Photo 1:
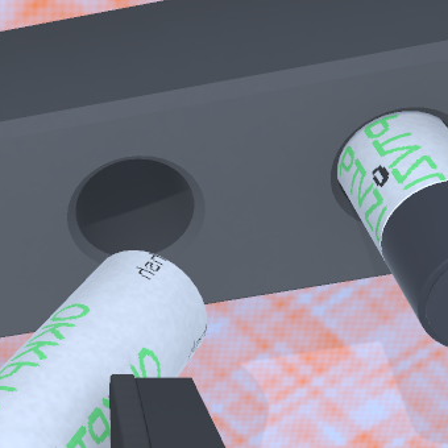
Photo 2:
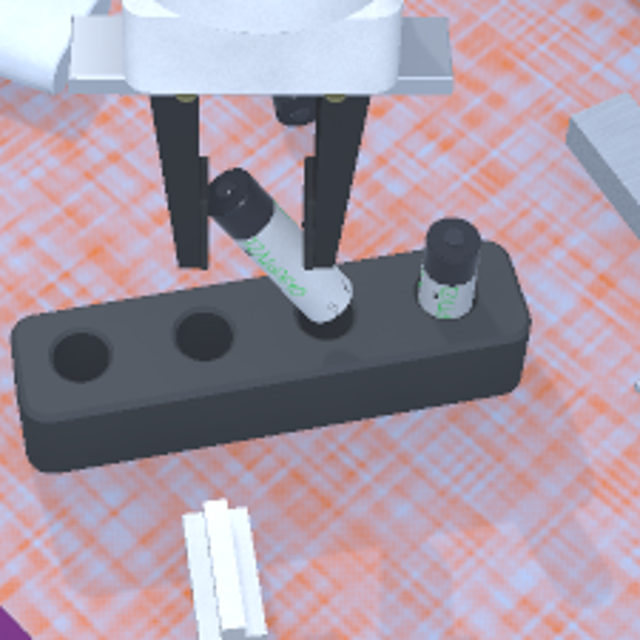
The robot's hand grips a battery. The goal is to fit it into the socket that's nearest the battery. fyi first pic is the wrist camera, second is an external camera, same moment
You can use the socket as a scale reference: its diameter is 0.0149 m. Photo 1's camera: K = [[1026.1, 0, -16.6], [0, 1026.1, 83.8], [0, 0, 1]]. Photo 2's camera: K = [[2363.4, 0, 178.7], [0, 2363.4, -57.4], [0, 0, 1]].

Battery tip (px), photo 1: (149, 304)
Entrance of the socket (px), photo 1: (136, 214)
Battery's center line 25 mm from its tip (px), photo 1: (43, 431)
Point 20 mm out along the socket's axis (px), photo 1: (161, 321)
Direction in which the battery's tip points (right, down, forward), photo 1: [0.53, -0.32, 0.78]
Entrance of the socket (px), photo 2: (326, 313)
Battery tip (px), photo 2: (328, 299)
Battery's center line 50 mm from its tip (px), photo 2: (226, 191)
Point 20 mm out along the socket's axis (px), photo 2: (329, 270)
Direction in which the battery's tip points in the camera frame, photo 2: [0.54, 0.62, 0.57]
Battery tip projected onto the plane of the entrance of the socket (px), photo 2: (327, 325)
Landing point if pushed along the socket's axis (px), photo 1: (134, 240)
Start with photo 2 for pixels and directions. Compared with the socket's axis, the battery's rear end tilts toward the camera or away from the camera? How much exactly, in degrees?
Away, 1°
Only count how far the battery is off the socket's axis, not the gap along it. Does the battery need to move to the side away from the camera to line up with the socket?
Yes
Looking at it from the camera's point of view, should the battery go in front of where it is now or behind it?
behind
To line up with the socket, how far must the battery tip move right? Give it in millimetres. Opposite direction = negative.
-0.5
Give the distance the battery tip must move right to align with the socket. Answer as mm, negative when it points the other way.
-0.5
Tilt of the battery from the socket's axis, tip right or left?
Right
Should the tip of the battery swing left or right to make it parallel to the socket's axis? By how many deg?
Left, 33°
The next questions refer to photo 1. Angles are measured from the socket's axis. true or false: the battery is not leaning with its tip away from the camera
false
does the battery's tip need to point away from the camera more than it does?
no
